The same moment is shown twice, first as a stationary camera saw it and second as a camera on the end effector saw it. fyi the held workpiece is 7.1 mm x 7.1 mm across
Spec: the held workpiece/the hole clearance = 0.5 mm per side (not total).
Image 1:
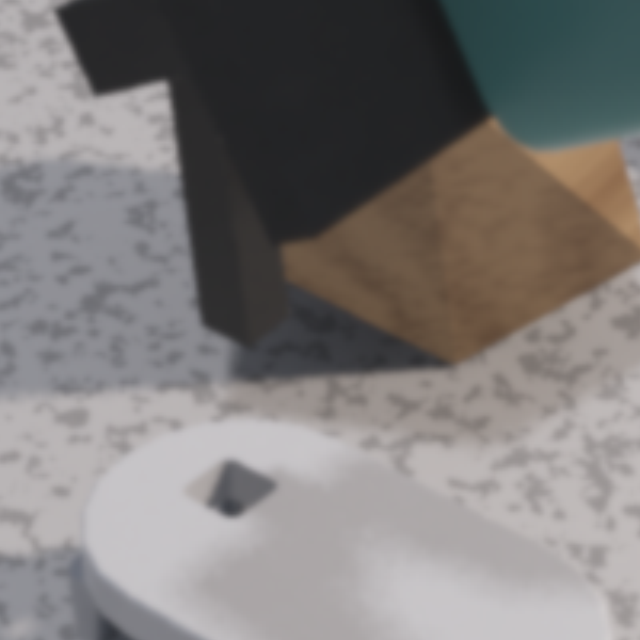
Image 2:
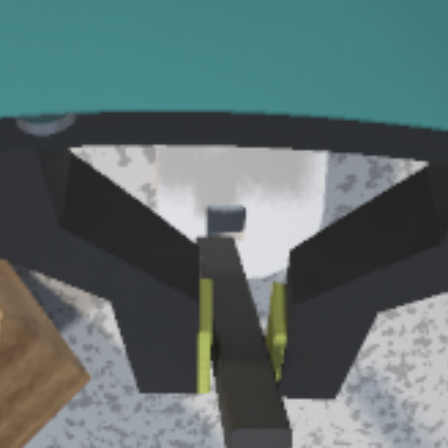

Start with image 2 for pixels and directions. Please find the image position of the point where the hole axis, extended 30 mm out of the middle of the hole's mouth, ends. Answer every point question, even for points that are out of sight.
(229, 275)
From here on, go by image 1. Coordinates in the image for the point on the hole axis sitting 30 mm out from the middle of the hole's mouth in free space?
(217, 261)
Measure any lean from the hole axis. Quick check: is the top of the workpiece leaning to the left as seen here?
Yes.
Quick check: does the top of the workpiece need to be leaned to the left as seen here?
No.
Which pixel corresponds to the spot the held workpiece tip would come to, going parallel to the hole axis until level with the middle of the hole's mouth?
(252, 480)
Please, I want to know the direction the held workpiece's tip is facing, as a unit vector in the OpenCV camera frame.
[0.08, 0.71, 0.70]
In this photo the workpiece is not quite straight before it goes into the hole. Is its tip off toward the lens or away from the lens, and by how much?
Away from the lens, 3°
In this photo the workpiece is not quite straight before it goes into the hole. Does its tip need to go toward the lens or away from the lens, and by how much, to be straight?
Toward the lens, 3°
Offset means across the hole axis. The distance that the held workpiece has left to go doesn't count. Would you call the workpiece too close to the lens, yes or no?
No
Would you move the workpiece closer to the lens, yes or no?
Yes
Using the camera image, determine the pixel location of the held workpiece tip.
(244, 318)
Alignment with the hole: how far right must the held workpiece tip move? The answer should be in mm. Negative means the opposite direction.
-3
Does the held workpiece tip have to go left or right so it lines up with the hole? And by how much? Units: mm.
left, 3 mm
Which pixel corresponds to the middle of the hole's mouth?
(230, 488)
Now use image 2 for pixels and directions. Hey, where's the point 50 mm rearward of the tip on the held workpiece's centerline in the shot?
(246, 387)
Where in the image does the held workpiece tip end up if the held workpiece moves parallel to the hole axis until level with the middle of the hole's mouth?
(213, 217)
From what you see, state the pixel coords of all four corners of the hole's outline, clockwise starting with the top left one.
(206, 203), (246, 205), (245, 241), (206, 240)
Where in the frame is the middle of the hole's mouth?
(226, 222)
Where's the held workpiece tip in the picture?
(214, 253)
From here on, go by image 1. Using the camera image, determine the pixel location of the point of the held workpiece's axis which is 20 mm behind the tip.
(225, 163)
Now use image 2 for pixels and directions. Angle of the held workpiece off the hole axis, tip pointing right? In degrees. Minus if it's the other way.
-5
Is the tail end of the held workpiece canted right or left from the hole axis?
right
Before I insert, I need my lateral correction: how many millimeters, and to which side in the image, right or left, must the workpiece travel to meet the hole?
2 mm, right
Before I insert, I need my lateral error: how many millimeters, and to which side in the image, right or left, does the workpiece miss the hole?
2 mm, left
